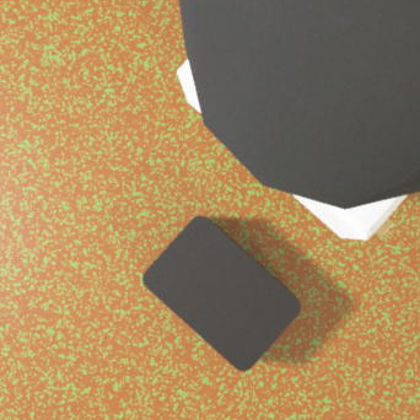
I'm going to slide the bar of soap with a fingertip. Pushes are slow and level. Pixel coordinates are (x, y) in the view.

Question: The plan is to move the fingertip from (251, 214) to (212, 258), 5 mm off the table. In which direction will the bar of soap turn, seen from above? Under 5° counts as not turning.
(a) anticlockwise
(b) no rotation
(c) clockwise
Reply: a
